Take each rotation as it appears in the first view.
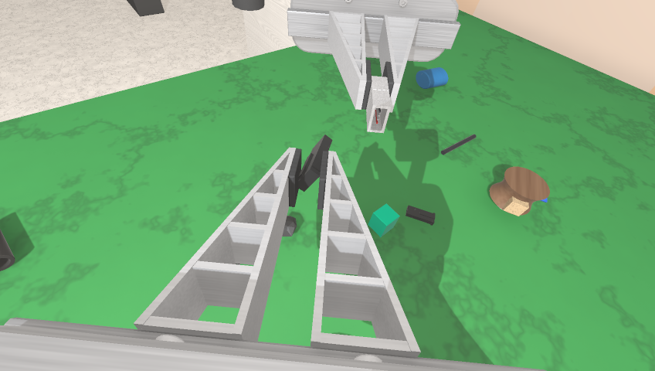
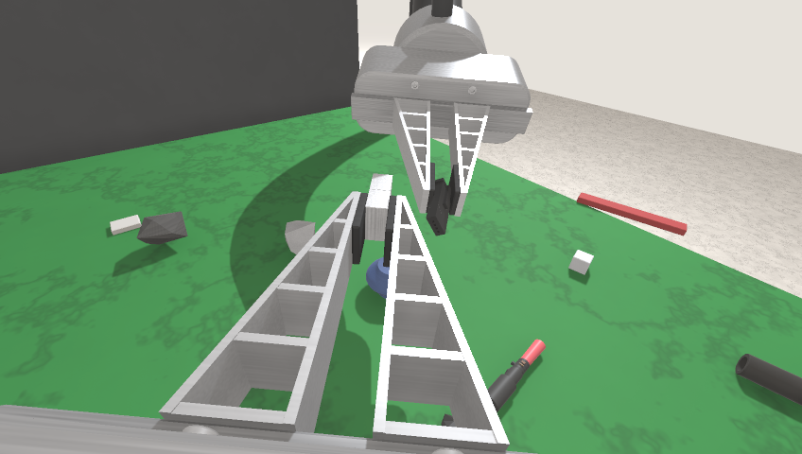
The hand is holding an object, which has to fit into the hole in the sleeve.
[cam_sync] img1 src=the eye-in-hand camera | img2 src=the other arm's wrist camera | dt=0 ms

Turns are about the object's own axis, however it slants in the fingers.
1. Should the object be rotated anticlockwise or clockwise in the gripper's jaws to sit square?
anticlockwise
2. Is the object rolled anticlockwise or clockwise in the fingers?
clockwise
